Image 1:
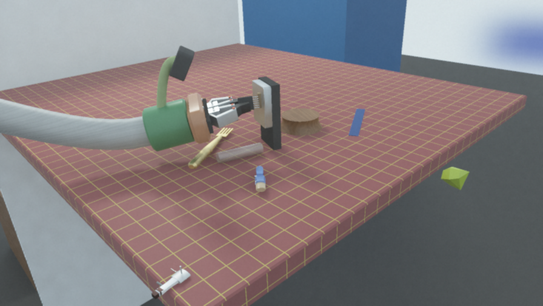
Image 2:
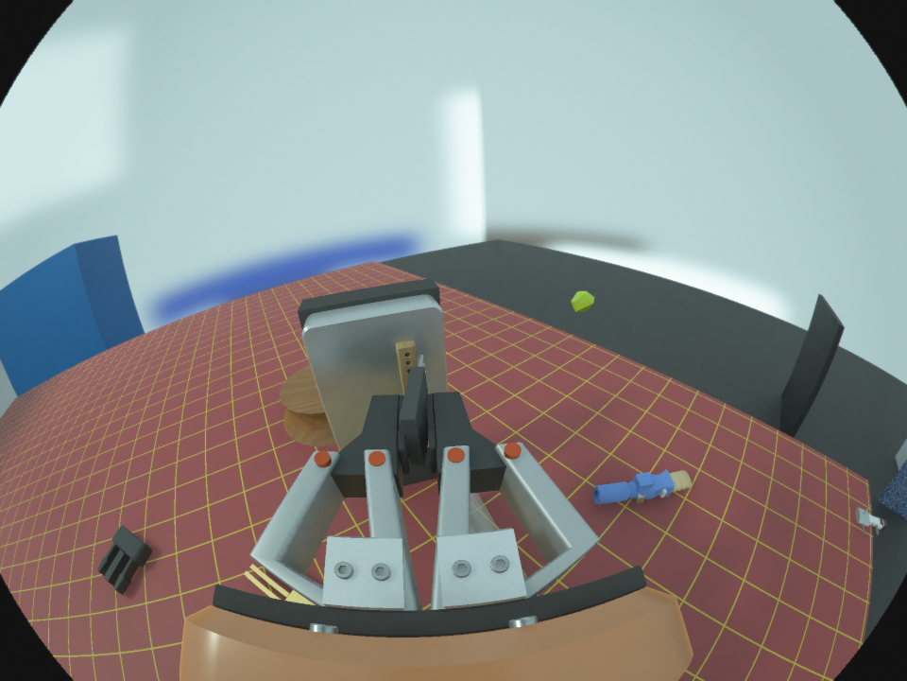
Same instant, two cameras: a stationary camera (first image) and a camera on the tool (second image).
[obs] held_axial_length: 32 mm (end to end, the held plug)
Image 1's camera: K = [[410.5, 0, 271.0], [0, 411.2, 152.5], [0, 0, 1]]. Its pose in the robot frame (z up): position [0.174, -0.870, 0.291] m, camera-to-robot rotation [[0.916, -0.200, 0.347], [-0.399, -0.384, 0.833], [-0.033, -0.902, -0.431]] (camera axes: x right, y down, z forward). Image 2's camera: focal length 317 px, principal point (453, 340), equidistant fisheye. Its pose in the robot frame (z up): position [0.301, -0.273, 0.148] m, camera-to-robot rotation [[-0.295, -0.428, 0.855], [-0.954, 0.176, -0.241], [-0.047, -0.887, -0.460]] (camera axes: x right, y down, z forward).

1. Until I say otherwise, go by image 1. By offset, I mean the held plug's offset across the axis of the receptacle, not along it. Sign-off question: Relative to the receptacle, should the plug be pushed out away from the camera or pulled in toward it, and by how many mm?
Out away from the camera, 4.7 mm

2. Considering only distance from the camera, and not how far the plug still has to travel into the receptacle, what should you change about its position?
Move it farther from the camera

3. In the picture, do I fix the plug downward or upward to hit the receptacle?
Fix it upward in the picture.

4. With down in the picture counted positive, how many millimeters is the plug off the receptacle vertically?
2.1 mm

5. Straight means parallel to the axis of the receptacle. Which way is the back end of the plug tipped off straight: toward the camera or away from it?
The back end is tipped away from the camera.

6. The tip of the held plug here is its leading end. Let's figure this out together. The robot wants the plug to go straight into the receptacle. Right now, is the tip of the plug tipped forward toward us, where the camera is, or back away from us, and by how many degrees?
Forward toward us, 20 degrees.

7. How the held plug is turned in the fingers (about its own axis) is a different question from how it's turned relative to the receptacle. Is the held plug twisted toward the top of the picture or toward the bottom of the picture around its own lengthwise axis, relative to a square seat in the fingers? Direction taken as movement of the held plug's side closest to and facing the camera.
up

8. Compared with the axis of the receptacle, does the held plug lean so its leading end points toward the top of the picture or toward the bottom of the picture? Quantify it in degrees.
1° down

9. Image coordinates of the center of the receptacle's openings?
(258, 100)

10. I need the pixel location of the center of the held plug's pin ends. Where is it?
(258, 101)

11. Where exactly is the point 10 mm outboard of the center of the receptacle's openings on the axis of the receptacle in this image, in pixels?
(252, 101)

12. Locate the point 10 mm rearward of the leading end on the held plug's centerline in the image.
(252, 102)

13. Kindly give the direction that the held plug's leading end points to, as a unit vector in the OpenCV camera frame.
[0.99, -0.14, 0.01]

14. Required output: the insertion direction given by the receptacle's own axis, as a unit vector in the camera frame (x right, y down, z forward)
[0.92, -0.20, 0.35]

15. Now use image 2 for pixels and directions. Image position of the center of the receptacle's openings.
(410, 375)

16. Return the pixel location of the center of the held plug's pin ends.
(424, 375)

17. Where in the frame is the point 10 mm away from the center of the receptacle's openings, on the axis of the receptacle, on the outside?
(415, 390)

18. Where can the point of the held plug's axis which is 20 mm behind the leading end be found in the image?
(417, 414)

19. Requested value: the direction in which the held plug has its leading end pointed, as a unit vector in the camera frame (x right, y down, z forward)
[0.04, -0.54, 0.84]

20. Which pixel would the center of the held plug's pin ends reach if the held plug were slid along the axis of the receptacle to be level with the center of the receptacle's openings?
(424, 373)

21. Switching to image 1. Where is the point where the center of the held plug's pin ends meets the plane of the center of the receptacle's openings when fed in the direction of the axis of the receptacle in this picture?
(259, 101)
